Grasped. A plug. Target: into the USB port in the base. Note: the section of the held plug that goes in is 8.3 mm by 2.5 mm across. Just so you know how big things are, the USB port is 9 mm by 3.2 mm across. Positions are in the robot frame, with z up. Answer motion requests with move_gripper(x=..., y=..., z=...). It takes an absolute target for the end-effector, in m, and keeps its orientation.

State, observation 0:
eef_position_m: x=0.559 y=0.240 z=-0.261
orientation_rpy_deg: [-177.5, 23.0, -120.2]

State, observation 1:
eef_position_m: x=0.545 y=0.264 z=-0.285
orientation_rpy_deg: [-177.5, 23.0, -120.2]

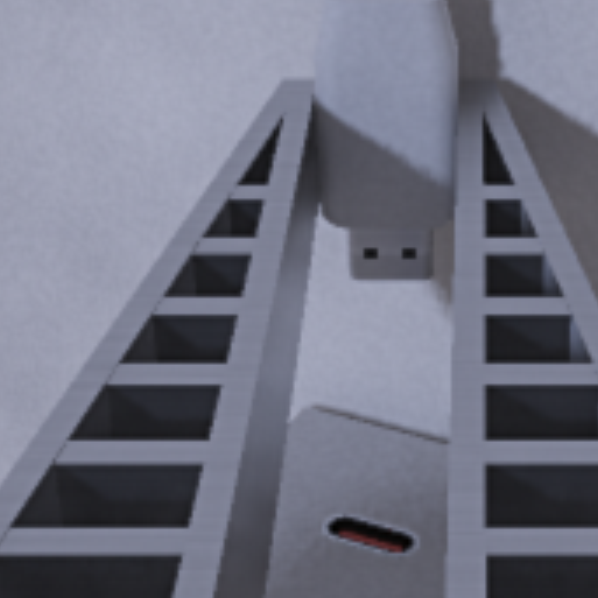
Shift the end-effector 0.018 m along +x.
move_gripper(x=0.563, y=0.264, z=-0.285)
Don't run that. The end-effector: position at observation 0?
x=0.559 y=0.240 z=-0.261
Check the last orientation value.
[-177.5, 23.0, -120.2]
